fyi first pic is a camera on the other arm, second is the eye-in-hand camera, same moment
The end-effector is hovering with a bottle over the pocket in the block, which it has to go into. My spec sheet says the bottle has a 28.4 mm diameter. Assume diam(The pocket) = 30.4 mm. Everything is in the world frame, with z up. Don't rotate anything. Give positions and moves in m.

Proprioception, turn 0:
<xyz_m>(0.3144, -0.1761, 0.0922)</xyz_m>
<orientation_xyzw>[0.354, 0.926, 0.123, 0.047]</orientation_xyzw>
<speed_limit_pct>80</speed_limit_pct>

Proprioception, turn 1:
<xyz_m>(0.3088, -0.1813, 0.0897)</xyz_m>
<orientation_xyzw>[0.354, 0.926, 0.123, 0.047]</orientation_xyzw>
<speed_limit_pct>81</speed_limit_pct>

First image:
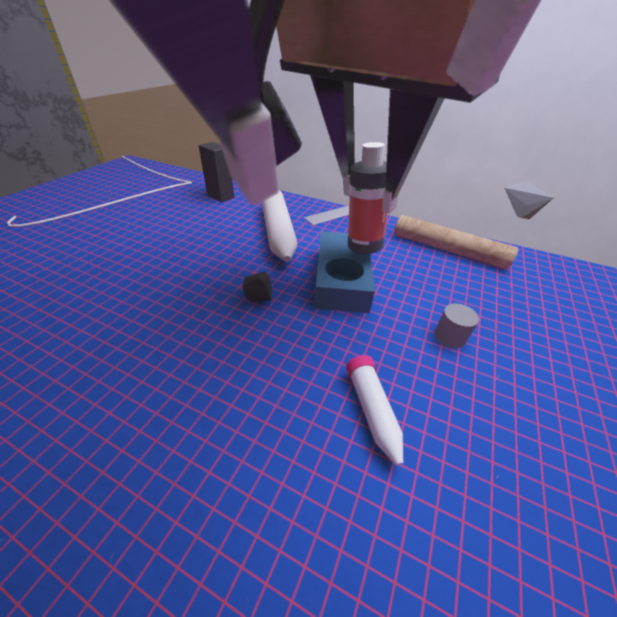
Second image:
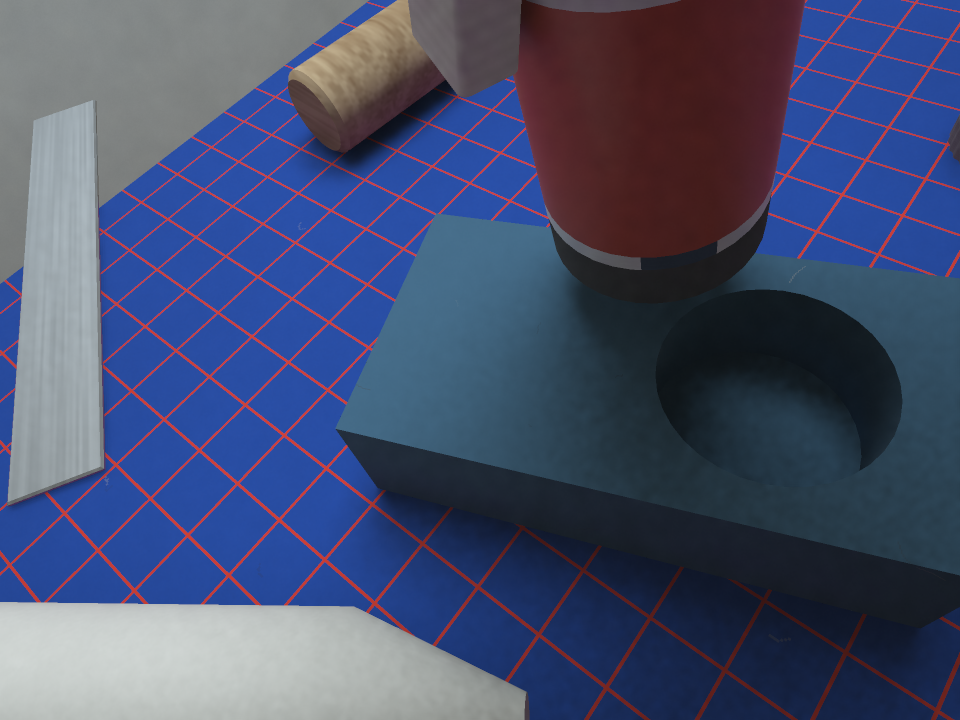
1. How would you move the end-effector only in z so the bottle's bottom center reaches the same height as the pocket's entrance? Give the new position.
(0.3088, -0.1813, 0.0800)
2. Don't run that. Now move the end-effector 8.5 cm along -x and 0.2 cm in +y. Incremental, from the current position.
(-0.0850, 0.0020, 0.0000)
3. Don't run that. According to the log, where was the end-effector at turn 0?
(0.3144, -0.1761, 0.0922)
